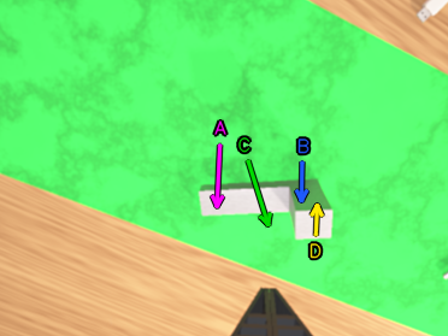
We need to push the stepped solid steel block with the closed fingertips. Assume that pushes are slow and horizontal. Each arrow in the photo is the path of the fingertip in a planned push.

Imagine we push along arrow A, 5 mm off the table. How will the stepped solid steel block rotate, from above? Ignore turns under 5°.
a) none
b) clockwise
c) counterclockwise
c
